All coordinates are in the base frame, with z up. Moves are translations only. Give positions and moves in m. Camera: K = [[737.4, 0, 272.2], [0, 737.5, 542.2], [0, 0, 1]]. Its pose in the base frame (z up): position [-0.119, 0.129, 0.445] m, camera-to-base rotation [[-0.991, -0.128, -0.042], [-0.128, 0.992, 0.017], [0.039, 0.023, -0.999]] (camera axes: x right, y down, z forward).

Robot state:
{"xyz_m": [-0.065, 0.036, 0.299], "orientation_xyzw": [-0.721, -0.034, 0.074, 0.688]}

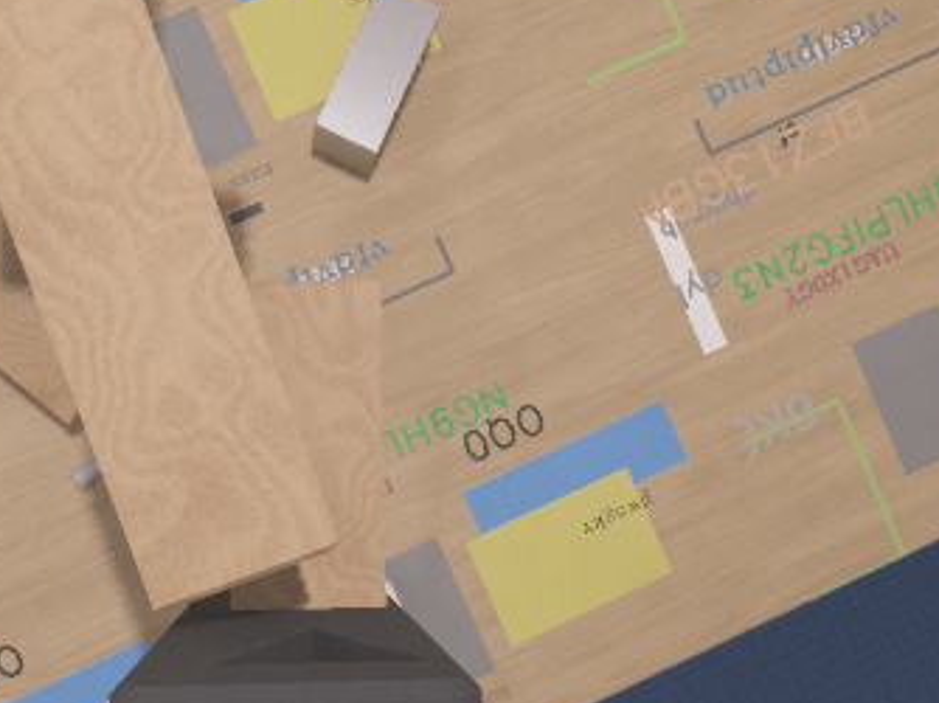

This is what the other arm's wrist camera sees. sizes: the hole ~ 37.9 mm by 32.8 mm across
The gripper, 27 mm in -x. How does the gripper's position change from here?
[-0.027, 0.000, 0.000]
